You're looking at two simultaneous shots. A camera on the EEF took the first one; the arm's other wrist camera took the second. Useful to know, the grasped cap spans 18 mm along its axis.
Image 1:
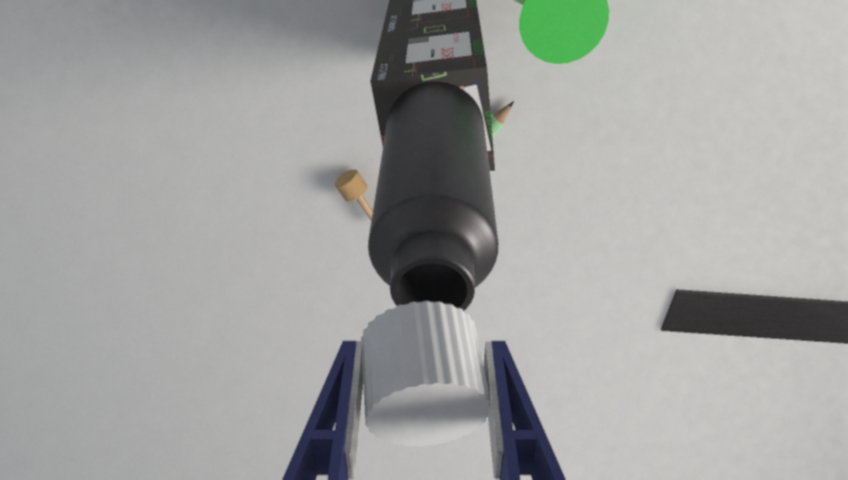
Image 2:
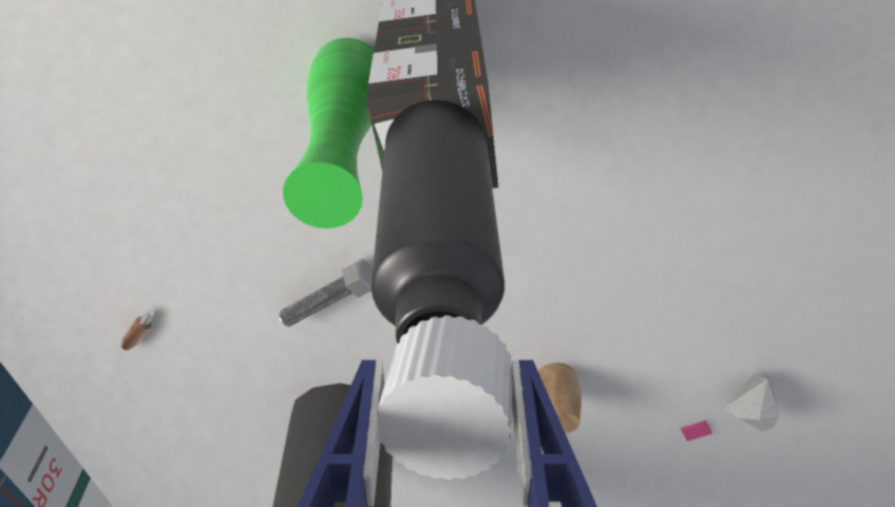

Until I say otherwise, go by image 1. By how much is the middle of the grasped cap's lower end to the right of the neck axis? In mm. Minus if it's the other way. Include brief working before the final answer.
Leading end at (418, 337), neck at (432, 291)
Gap along the axis ≈ 11.2 mm
Pushed straight on, it lands at (420, 301)
Its miss has a component of 11.8 px to the left
Scale that way ≈ 4.5 px/mm
Offset = 11.8 / 4.5 = 2.6 mm
Answer: -2.6
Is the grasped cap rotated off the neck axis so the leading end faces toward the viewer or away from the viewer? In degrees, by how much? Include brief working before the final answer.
If it were straight, the grasped cap would be seen about 44° from end-on
It's seen about 55° from end-on
Its rear end leans 55 - 44 = 11° away from the viewer, so its leading end points toward the viewer
Answer: Toward, 11°
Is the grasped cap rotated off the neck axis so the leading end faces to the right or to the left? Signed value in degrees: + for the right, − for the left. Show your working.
Leading end at (418, 337)
10 mm back along its center line: (423, 378)
If it were straight, that would be at (417, 373)
The difference has a component of 6.7 px to the right
At about 5.06 px/mm, that's 6.7 / 5.06 = 1.3 mm
Its rear end leans asin(1.3 / 10) = 7° that way, so its leading end points to the left
Answer: -7
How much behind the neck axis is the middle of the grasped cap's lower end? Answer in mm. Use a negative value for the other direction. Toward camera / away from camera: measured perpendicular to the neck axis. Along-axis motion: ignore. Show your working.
Image 1: leading end at (418, 337), neck at (432, 291)
Image 2: leading end at (452, 366), neck at (438, 337)
Let g be the gap along the axis, d the offset away from image 1's camera, and s the offset to the right in image 1
s ≈ -2.6 mm
In image 1 it looks 9.6 mm out along the axis: 0.65 g + 0.76 d + 0.01 s = 9.6
In image 2 it looks 5.9 mm out along the axis: 0.72 g - 0.7 d - 0.02 s = 5.9
Solving: g = 11.2 mm, d = 3.1 mm
Answer: 3.1
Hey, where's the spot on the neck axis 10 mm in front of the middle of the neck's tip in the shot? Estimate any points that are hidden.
(431, 322)
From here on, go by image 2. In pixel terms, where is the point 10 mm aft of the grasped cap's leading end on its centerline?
(447, 399)
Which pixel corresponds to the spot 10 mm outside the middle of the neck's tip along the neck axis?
(439, 372)
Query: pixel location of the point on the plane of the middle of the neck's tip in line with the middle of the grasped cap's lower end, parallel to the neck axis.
(451, 326)
